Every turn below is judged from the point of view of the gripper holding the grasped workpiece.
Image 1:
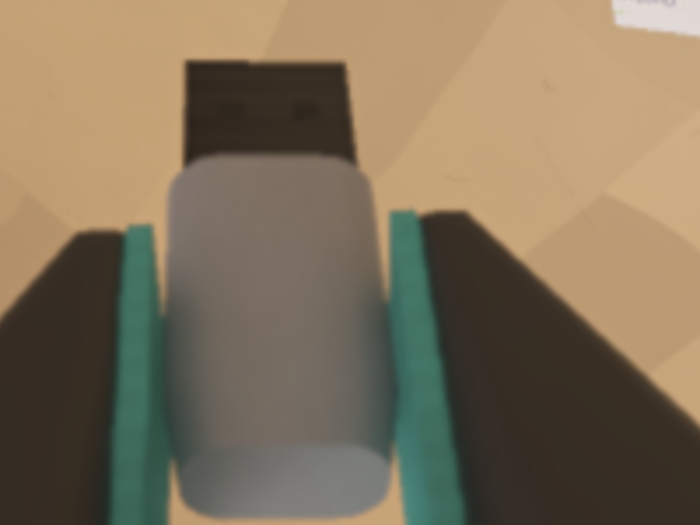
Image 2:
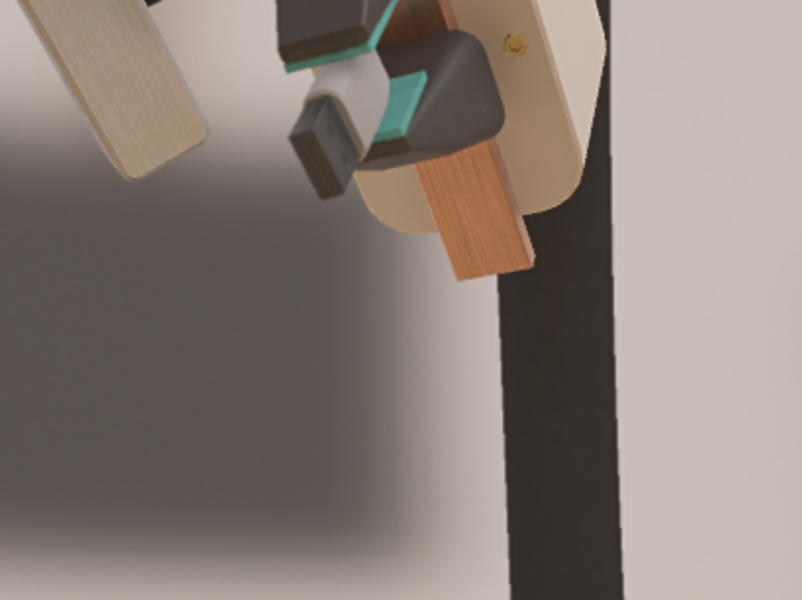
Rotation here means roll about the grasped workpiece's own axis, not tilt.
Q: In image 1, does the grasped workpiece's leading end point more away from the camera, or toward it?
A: Away
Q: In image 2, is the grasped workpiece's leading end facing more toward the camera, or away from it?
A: Toward
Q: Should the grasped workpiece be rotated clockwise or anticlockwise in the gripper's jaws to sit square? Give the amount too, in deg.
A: 4.8 degrees anticlockwise
